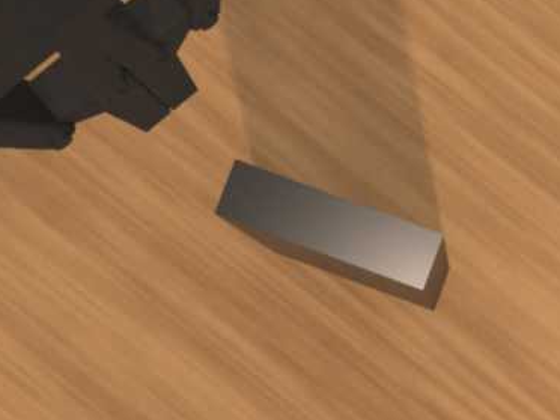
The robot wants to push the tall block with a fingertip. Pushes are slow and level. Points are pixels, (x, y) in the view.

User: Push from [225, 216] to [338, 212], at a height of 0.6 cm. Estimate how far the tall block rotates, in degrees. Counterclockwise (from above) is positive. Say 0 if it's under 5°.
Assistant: -39
